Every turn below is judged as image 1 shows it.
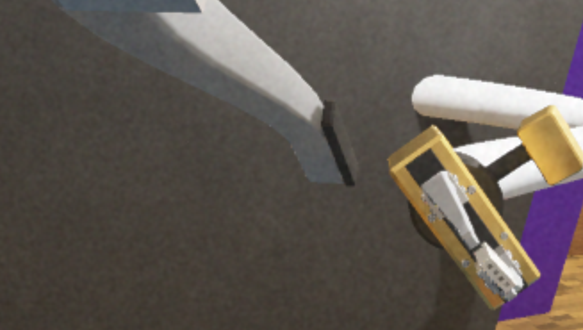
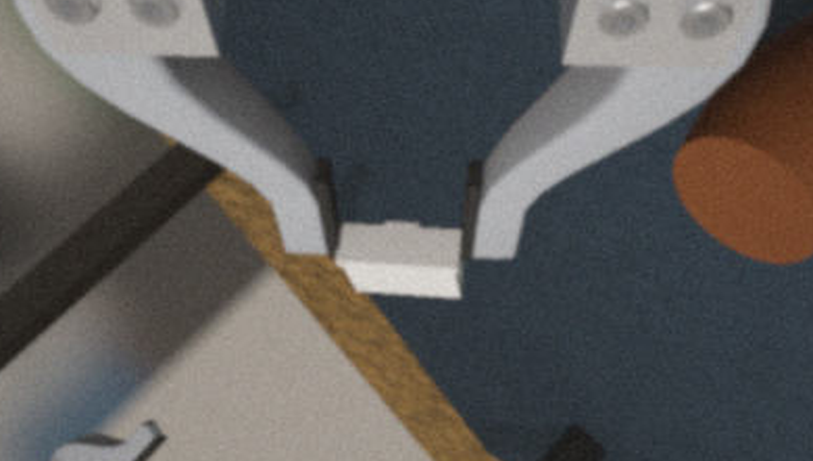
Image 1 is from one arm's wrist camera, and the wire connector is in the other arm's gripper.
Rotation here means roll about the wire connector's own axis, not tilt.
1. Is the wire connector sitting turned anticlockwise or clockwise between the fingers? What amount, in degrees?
Anticlockwise, 6°

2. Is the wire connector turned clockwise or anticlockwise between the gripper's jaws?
Anticlockwise
